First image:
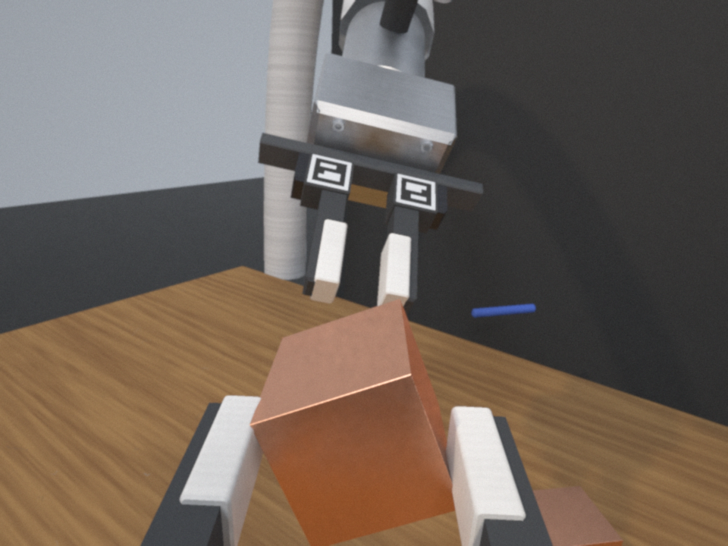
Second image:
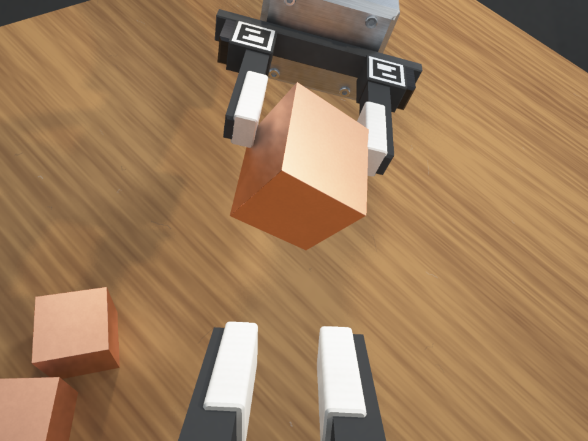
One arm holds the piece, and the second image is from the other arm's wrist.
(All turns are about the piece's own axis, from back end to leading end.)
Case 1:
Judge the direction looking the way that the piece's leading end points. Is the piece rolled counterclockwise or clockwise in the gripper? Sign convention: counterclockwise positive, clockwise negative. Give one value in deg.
23

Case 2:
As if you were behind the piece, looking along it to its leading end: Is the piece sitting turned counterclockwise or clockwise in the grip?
counterclockwise

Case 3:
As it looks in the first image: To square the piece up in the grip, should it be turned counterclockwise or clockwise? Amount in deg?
clockwise, 23°

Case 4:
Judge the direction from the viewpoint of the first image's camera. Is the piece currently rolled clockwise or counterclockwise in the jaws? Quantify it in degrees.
counterclockwise, 23°
